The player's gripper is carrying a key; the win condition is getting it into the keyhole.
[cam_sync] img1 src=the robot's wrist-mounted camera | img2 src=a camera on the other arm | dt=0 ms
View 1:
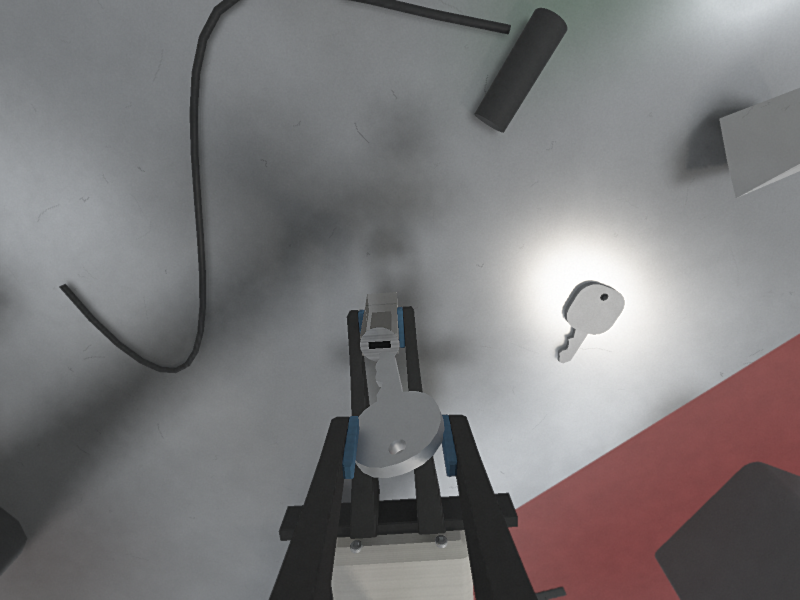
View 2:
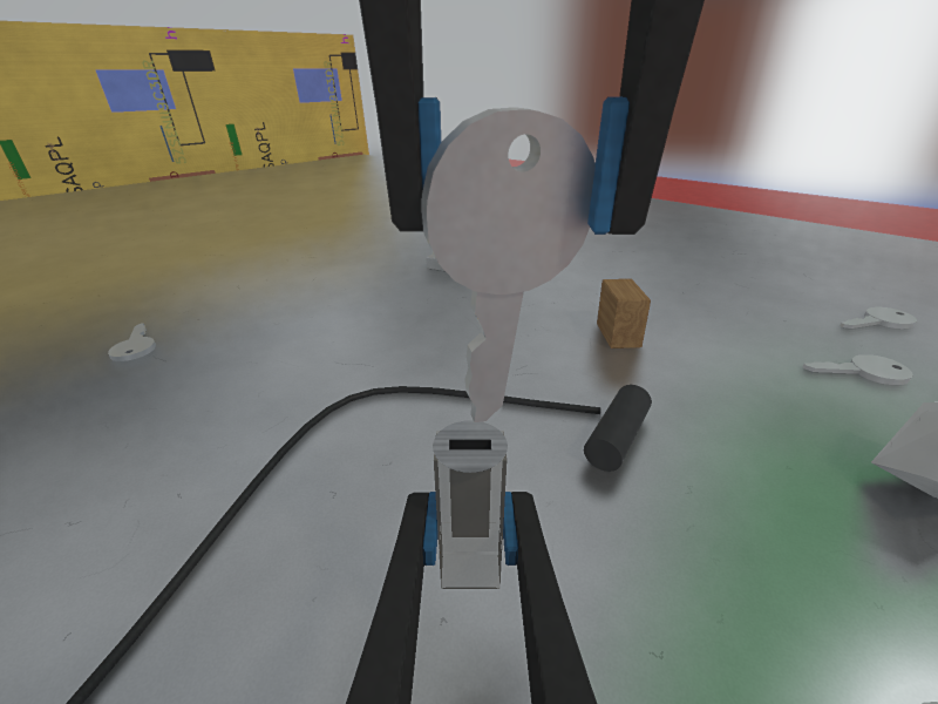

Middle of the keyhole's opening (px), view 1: [379, 344]
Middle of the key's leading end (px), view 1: [383, 355]
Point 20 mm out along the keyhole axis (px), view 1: [377, 380]
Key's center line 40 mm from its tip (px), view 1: [399, 450]
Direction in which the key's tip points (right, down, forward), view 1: [-0.13, -0.38, 0.92]
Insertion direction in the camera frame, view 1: [-0.01, -0.39, 0.92]
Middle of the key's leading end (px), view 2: [478, 417]
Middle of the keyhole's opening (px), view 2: [470, 444]
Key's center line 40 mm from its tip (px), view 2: [519, 154]
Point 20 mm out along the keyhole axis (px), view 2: [469, 343]
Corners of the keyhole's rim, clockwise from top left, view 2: [449, 439], [490, 439], [491, 450], [448, 450]
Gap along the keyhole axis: 6.1 mm
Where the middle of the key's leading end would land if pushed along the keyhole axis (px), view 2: [478, 445]
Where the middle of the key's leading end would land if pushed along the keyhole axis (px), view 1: [383, 345]

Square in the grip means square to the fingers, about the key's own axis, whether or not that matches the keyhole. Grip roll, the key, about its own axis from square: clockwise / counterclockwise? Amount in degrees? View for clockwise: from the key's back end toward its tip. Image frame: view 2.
Counterclockwise, 19°

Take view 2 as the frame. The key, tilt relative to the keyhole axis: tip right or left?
Left

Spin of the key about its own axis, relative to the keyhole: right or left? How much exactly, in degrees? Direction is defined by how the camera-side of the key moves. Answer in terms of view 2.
Right, 16°

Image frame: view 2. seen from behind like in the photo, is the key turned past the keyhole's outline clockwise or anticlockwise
anticlockwise
